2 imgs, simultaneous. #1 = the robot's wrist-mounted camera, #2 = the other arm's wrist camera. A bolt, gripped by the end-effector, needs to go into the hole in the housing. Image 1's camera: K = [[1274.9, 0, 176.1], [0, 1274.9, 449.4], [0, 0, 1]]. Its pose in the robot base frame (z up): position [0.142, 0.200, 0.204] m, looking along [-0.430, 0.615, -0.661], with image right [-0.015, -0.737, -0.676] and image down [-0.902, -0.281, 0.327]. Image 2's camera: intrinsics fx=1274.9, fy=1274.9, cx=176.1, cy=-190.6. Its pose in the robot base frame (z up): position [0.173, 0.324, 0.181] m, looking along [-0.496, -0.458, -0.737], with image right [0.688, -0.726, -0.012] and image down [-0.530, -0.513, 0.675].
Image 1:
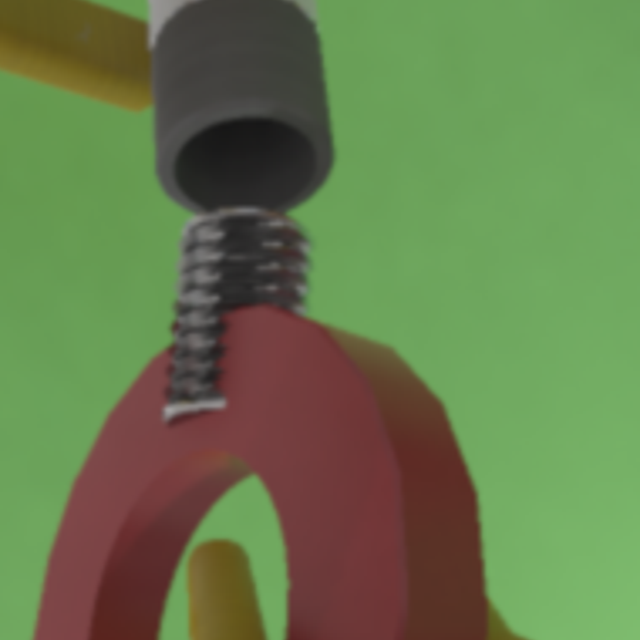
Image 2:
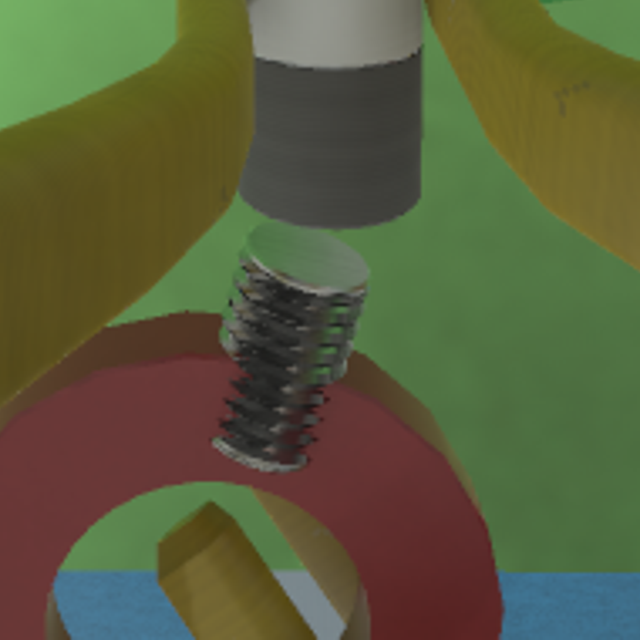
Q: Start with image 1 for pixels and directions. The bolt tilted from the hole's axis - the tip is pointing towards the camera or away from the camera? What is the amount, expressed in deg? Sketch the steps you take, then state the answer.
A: If it were straight, the bolt would be seen about 51° from end-on
It's seen about 65° from end-on
Its rear end leans 65 - 51 = 14° away from the camera, so its tip points towards the camera
=> towards, 14°
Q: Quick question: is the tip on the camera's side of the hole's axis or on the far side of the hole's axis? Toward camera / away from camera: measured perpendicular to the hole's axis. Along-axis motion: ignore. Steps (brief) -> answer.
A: Image 1: tip at [247, 235], hole at [245, 168]
Image 2: tip at [309, 253], hole at [328, 191]
Let g be the gap along the axis, d the offset away from image 1's camera, and s the offset to the right in image 1
s ≈ -0.2 mm
In image 1 it looks 4.8 mm out along the axis: 0.75 g + 0.66 d = 4.8
In image 2 it looks 4.4 mm out along the axis: 0.92 g - 0.2 d - 0.34 s = 4.4
Solving: g = 5.0 mm, d = 1.5 mm
=> far side
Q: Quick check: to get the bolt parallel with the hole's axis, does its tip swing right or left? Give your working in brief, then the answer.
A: Tip at [247, 235]
20 mm back along its center line: [224, 502]
If it were straight, that would be at [267, 478]
The difference has a component of 45.1 px left
At about 15.05 px/mm, that's 45.1 / 15.05 = 3.0 mm
Its rear end leans asin(3.0 / 20) = 9° that way, so its tip points right
=> left
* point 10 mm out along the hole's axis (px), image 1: [254, 277]
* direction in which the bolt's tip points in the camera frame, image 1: [0.09, -0.96, 0.27]
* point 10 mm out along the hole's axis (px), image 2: [328, 322]
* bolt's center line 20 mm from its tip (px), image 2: [238, 494]
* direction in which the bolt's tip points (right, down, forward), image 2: [0.26, -0.96, -0.13]
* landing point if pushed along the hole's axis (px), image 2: [309, 187]
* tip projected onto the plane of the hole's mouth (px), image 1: [243, 182]
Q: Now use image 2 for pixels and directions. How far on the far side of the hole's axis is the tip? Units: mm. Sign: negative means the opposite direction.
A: 0.6
